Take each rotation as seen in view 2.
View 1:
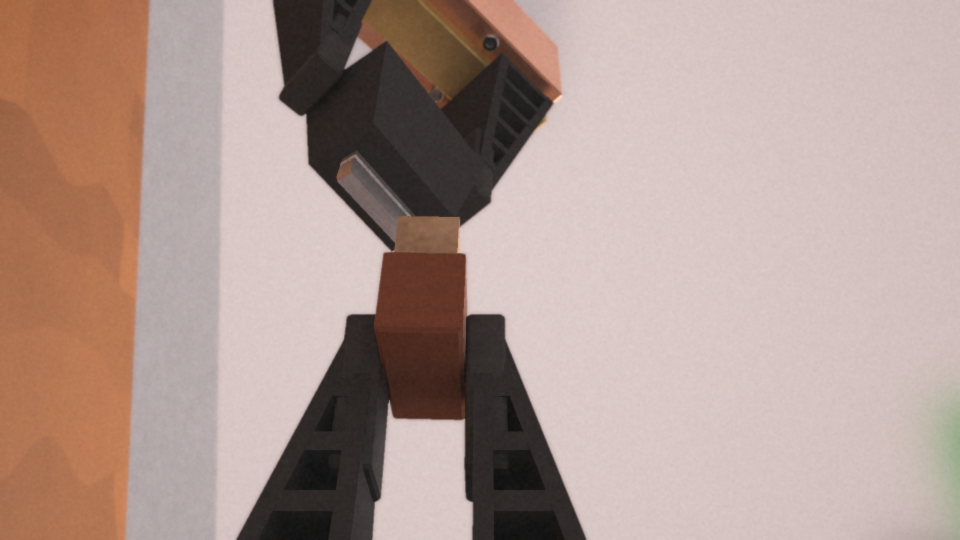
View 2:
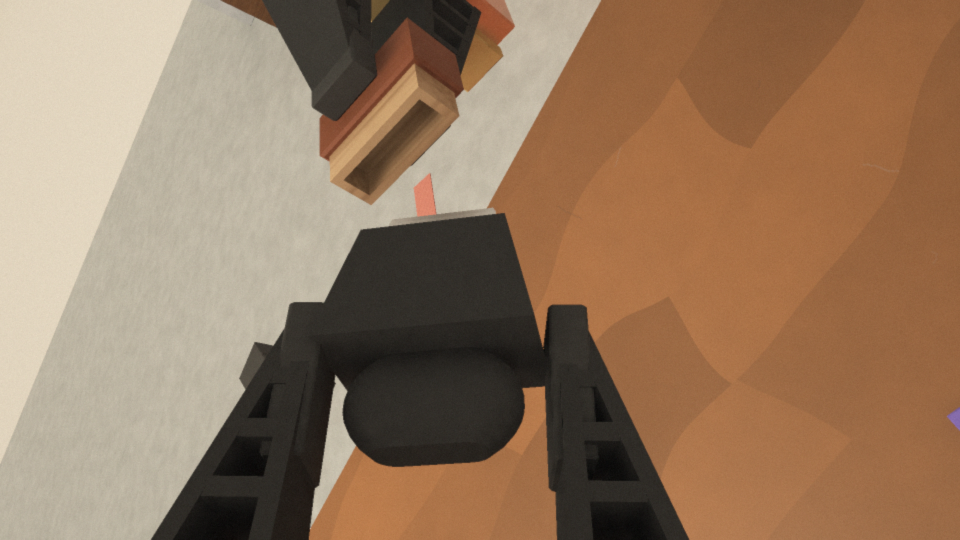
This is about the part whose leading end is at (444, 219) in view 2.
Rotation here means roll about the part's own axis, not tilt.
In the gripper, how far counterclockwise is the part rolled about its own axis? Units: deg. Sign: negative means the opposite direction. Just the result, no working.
11

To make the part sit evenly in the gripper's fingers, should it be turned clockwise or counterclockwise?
Clockwise

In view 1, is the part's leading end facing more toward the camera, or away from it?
Toward
